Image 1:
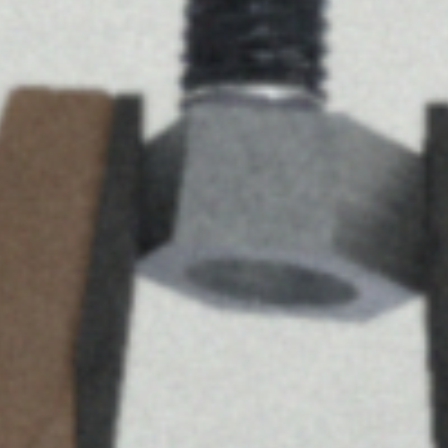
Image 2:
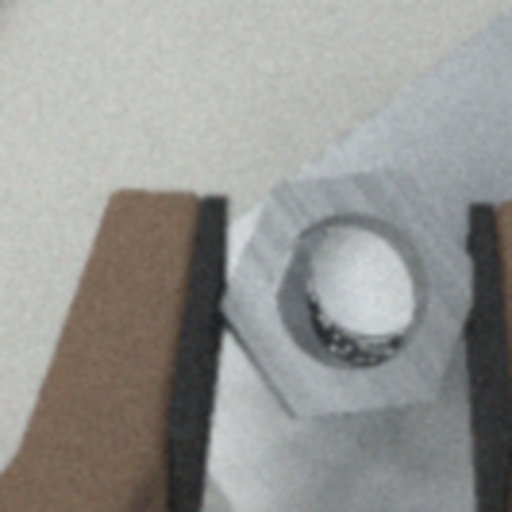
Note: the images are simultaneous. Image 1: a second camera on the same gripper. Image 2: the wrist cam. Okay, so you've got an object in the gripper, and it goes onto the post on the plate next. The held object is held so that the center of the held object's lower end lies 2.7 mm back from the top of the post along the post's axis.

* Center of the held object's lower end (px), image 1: (289, 148)
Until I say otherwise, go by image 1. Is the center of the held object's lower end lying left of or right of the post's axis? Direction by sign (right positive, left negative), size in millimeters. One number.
2.4
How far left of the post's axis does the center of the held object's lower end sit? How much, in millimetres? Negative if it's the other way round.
-2.4
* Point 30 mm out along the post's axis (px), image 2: (381, 226)
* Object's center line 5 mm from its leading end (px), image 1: (279, 227)
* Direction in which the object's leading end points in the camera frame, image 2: [-0.12, 0.31, 0.94]
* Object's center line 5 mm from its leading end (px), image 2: (347, 294)
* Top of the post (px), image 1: (252, 116)
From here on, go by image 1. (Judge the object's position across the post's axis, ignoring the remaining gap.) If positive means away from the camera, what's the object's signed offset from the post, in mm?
-2.3 mm
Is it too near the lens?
Yes
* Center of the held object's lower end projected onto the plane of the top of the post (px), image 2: (340, 302)
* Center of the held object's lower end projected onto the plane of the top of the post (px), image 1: (290, 106)
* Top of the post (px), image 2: (373, 273)
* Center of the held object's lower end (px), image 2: (340, 300)
